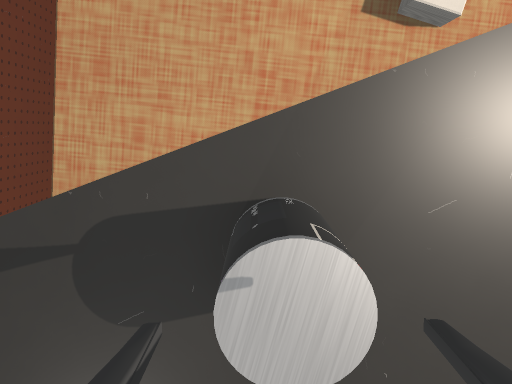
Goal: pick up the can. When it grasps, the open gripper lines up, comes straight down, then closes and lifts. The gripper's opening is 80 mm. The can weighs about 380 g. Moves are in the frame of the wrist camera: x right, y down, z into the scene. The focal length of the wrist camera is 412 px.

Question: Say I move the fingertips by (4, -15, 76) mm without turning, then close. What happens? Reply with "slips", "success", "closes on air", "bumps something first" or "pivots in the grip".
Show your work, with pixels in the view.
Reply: Open fingertips: (206, 245) and (369, 243)
Their height above the table: 89 mm
Way in: clear.
The fingers overlap it by 21 mm from their tips.
They meet a corner or a slope.
That's too steep for friction to hold.
Answer: slips

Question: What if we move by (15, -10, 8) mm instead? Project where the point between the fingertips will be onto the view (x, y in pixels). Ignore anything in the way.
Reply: (338, 288)

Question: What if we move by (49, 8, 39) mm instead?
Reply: (406, 313)
